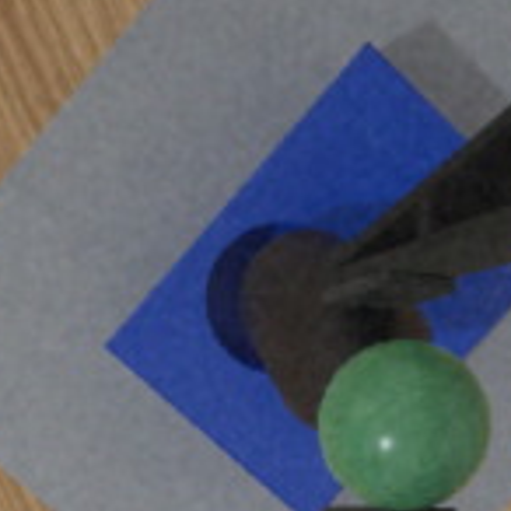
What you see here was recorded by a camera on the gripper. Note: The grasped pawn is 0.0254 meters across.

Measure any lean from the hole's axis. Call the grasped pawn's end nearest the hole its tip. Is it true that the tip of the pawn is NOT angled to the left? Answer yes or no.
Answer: no
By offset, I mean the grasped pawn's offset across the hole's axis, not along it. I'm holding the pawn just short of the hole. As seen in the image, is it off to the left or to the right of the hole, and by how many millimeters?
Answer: To the right, 3.4 mm
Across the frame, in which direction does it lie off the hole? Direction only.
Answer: right
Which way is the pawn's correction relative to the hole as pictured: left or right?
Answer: Left
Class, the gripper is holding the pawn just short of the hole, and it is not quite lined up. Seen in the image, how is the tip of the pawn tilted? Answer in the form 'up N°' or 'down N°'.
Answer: up 14°
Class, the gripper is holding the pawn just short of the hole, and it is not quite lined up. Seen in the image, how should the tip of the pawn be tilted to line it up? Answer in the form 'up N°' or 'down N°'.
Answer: down 14°
